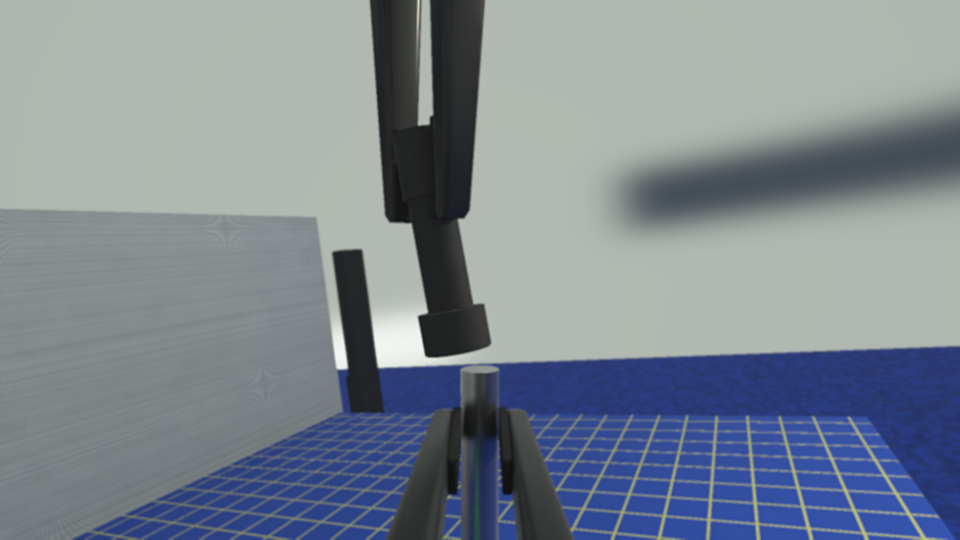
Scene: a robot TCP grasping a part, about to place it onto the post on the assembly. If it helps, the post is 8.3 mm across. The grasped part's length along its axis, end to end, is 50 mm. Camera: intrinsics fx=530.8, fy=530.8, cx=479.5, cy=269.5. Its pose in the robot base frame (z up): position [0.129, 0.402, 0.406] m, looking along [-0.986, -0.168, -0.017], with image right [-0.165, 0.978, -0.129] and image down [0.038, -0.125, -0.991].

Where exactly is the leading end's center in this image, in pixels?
[458, 350]
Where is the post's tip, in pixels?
[480, 369]
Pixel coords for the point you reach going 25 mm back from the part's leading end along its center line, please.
[438, 241]
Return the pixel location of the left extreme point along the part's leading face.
[424, 356]
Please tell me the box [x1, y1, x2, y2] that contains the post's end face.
[461, 365, 498, 373]
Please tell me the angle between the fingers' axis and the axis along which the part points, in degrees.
11 deg
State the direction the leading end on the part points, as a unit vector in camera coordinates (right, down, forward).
[0.18, 0.98, -0.01]
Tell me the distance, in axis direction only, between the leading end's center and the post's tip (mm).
3.5 mm
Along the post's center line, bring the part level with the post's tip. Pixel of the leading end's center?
[458, 365]
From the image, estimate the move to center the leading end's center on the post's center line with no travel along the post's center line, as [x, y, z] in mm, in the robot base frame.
[2.9, 5.4, -0.7]
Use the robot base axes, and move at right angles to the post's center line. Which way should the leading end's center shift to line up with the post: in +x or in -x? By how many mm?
+x, 2.9 mm
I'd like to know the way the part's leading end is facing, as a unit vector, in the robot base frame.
[0.02, 0.06, -1.00]
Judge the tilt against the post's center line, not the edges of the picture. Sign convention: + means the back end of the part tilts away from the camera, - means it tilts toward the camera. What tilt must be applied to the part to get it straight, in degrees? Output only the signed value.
-2
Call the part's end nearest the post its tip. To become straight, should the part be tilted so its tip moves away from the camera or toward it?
It should be tilted so its tip moves away from the camera.
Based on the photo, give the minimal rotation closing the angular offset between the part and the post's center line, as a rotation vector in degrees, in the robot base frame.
[-11, 0, 0]
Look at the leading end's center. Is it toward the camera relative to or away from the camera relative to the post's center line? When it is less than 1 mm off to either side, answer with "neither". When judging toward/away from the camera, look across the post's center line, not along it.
away
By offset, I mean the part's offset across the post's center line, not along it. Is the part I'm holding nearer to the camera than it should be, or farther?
It's farther than it should be.
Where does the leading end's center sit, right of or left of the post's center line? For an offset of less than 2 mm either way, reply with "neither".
left
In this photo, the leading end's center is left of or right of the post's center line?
left
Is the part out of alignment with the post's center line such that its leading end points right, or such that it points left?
right
